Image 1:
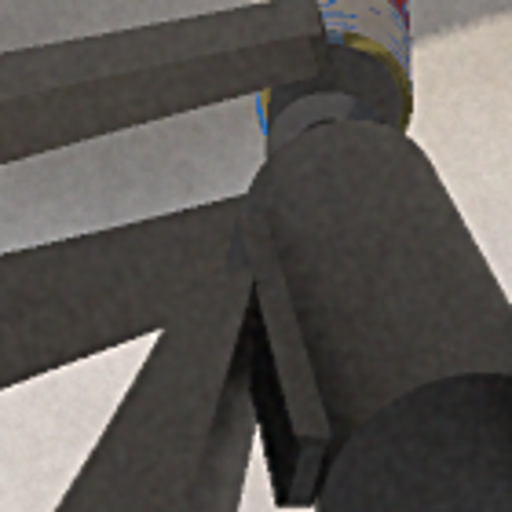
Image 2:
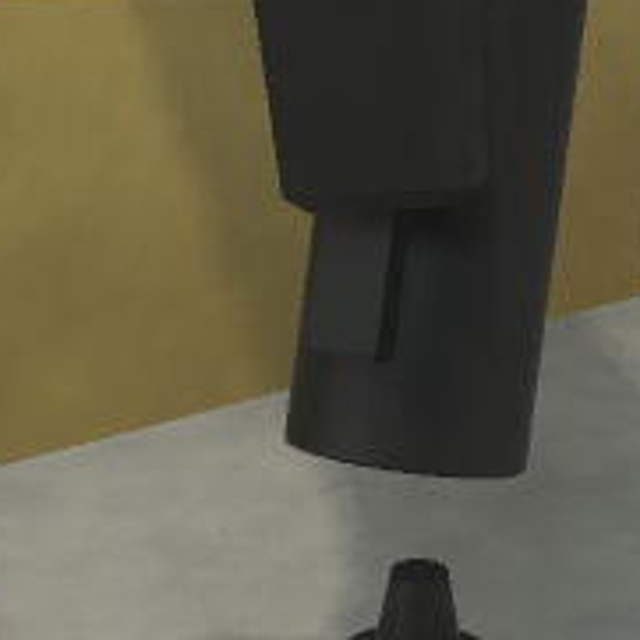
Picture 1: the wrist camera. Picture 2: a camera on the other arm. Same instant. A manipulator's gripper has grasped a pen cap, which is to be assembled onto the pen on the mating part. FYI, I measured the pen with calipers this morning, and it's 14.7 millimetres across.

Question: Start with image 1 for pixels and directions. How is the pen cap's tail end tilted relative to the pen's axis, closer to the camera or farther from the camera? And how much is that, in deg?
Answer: 1° farther

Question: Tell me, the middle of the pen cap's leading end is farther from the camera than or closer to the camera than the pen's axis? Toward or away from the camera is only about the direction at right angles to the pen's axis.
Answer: Closer

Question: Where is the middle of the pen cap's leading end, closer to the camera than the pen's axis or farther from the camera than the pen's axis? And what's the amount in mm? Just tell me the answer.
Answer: 2.1 mm closer

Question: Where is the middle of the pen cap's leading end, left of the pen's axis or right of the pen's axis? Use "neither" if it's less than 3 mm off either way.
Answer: neither

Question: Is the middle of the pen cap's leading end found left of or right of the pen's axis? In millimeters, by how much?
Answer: 1.6 mm right

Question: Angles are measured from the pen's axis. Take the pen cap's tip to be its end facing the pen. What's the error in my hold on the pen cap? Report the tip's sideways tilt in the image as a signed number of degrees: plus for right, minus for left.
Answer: -14°
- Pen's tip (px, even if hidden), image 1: (326, 186)
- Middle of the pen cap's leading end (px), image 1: (341, 210)
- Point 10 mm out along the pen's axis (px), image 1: (321, 238)
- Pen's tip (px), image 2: (419, 571)
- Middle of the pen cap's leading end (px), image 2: (404, 455)
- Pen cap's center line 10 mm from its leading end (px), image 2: (422, 325)
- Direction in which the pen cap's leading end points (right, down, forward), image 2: [-0.13, 0.99, -0.01]
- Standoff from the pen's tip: 8.3 mm
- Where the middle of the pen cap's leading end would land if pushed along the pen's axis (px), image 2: (401, 557)
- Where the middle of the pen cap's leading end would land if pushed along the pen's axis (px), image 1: (344, 168)

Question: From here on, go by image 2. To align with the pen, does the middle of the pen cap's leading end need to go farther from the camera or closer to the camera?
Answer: Closer

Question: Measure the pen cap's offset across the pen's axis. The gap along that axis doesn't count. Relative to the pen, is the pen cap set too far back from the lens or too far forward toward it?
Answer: Too far back from the lens, 2.2 mm.

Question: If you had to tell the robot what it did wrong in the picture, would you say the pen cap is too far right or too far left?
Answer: I'd say it's too far left.

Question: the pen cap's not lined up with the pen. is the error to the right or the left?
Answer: to the left
